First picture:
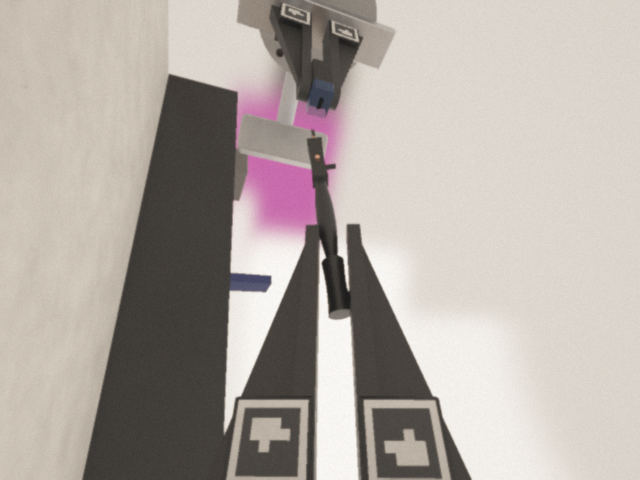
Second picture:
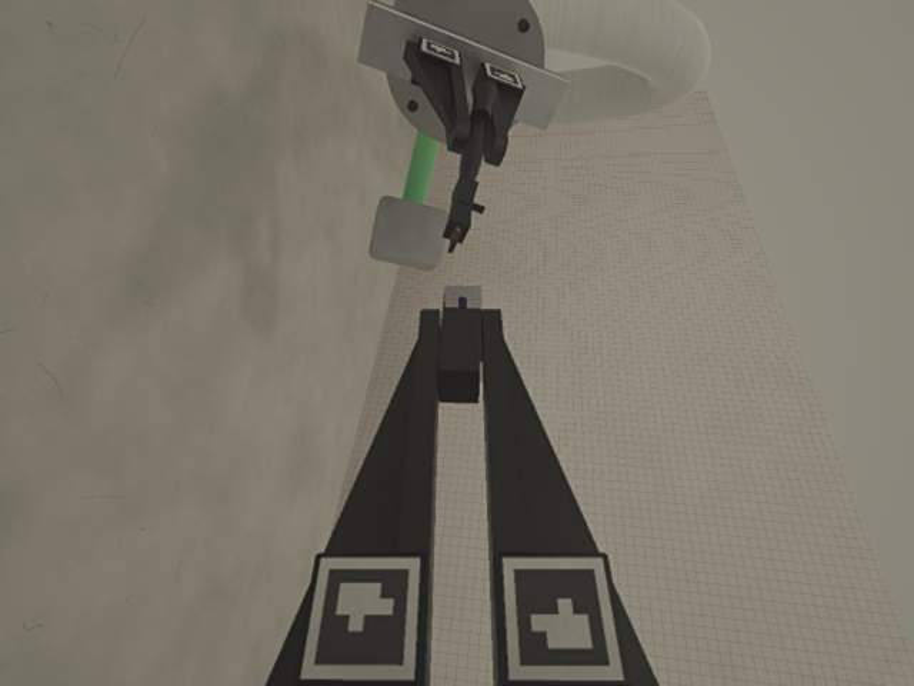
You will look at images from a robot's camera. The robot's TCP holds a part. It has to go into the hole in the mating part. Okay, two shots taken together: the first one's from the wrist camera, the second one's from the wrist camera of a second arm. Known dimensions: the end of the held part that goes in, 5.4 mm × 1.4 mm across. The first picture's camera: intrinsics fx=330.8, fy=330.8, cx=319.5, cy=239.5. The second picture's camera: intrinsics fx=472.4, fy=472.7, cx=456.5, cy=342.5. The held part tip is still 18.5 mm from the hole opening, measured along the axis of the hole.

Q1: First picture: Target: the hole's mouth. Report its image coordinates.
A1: [320, 103]
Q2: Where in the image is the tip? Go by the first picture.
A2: [313, 133]
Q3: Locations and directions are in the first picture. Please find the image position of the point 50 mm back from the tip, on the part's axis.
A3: [329, 243]
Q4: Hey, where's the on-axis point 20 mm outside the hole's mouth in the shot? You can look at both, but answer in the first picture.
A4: [322, 133]
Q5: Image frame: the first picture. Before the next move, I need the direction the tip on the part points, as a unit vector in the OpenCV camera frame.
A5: [-0.12, -0.87, 0.47]
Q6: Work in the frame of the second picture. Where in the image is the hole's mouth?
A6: [463, 304]
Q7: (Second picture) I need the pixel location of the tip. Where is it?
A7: [452, 247]
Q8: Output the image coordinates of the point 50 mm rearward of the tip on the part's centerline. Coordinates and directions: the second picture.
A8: [476, 136]
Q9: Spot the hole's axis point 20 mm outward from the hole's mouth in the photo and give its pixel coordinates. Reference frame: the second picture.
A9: [465, 250]
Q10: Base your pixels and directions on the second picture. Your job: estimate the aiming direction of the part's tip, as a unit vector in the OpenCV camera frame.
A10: [-0.14, 0.82, -0.55]
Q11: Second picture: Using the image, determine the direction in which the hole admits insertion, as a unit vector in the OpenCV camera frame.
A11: [-0.04, 0.78, -0.62]
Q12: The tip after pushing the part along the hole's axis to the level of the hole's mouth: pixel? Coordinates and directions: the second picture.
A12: [449, 297]
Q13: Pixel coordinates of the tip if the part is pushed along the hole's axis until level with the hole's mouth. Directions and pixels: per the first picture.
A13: [311, 106]
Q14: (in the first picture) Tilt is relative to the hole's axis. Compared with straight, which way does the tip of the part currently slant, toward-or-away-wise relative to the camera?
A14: Toward the camera
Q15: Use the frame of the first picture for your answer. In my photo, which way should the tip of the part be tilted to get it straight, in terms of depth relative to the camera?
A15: Away from the camera
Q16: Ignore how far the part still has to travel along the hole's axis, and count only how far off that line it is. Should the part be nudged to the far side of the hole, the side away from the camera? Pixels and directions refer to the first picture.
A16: No
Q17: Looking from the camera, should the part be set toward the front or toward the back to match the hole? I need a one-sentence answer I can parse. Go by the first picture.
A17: It should be set toward the front.
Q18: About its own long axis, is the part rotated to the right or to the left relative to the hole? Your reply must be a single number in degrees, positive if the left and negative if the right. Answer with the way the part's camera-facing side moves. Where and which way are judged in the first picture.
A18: +20.2
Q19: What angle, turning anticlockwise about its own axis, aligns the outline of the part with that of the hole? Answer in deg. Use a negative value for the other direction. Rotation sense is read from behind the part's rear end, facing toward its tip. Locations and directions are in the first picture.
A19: -20.2
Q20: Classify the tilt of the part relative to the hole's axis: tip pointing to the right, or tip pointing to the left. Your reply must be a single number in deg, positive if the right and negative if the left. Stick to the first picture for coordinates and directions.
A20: -3.8
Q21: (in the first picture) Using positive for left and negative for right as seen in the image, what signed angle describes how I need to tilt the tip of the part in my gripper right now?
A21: -3.8°
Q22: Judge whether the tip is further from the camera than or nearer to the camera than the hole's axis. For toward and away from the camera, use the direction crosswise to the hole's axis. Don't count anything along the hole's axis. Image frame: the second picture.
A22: Nearer
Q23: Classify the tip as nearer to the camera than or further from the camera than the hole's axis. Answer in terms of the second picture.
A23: Nearer
